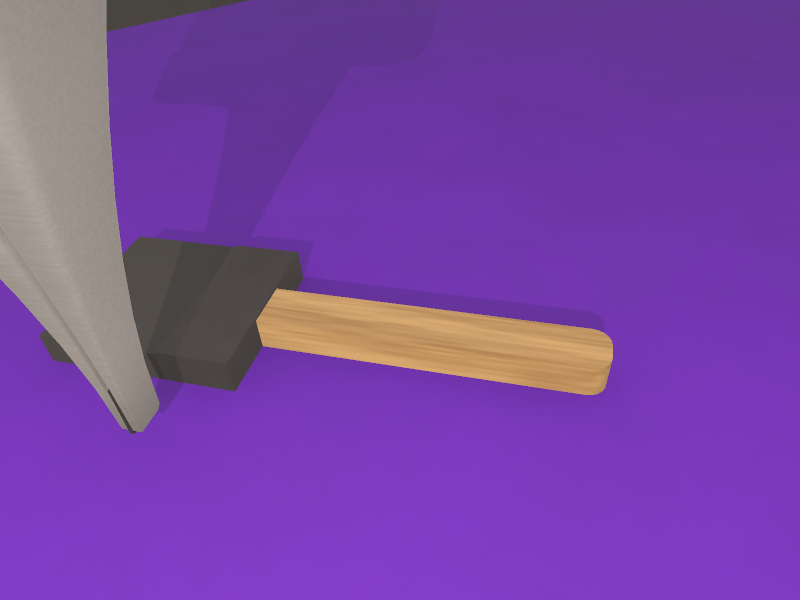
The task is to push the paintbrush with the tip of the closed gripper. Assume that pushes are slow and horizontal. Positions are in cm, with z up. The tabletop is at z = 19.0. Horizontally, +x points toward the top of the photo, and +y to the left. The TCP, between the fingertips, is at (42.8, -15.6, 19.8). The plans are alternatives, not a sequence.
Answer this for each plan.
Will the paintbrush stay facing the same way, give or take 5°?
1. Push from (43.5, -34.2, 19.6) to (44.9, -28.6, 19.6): Yes.
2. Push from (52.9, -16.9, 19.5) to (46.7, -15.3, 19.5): No.
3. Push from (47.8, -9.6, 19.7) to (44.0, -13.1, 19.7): No.
